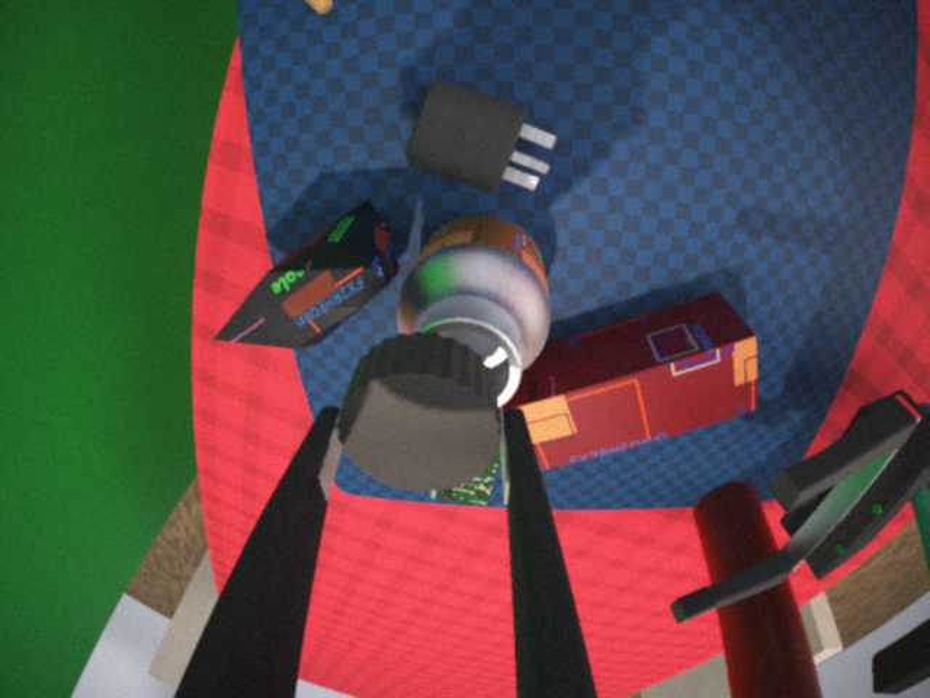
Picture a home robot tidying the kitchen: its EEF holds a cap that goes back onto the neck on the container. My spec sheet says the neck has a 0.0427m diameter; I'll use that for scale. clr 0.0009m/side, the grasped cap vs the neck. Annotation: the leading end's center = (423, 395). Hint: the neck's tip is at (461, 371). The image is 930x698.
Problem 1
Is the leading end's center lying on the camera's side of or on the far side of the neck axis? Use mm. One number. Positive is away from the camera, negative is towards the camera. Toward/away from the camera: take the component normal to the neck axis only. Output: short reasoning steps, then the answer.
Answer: Leading end at (423, 395), neck at (461, 371)
Gap along the axis ≈ 14.9 mm
Pushed straight on, it lands at (431, 370)
Its miss has a component of 6.4 px away from the camera
Scale that way ≈ 2.24 px/mm
Offset = 6.4 / 2.24 = 2.9 mm
Answer: 2.9

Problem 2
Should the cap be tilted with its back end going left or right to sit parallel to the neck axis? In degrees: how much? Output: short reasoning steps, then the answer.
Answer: Leading end at (423, 395)
20 mm back along its center line: (418, 436)
If it were straight, that would be at (411, 436)
The difference has a component of 7.0 px right
At about 3.32 px/mm, that's 7.0 / 3.32 = 2.1 mm
Its back end leans asin(2.1 / 20) = 6° that way, so its leading end points left
Answer: 6° left
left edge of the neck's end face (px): (407, 357)
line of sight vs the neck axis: 36°
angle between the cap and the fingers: 0°
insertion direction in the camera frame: [0.11, -0.54, 0.84]
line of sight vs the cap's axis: 39°
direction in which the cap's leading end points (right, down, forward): [0.00, -0.54, 0.84]
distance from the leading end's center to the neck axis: 11.3 mm
